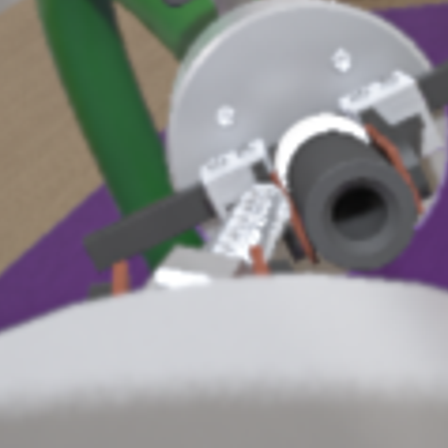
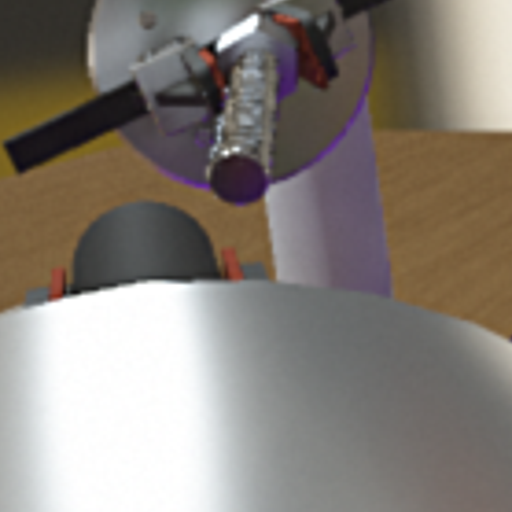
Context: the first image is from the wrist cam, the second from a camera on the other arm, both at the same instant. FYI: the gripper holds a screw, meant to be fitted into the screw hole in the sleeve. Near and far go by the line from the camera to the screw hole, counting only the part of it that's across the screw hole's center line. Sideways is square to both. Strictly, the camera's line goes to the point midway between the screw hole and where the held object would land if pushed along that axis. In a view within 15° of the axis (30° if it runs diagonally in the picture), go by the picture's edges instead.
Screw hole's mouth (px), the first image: (361,216)
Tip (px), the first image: (264,209)
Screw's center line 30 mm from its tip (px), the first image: (228,269)
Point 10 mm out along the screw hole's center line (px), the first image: (373,232)
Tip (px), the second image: (237,179)
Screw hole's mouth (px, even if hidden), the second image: (144,265)
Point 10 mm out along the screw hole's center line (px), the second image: (140,235)
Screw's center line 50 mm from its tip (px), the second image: (258,59)
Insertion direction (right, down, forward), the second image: [0.07, 0.27, -0.96]
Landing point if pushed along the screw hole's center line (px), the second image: (242,189)
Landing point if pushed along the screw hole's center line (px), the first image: (262,203)
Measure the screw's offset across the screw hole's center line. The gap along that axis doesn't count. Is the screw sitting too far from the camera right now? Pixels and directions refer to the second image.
No
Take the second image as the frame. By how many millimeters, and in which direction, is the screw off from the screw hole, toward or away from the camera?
8 mm toward the camera
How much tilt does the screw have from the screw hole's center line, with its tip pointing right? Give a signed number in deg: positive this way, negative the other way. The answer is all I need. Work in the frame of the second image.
-15
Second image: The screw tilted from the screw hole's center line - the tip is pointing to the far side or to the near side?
Far side
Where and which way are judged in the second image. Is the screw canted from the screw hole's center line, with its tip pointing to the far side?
Yes
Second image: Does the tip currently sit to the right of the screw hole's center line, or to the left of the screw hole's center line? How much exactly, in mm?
Right, 17 mm
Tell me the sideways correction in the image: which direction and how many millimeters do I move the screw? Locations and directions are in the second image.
Left, 17 mm
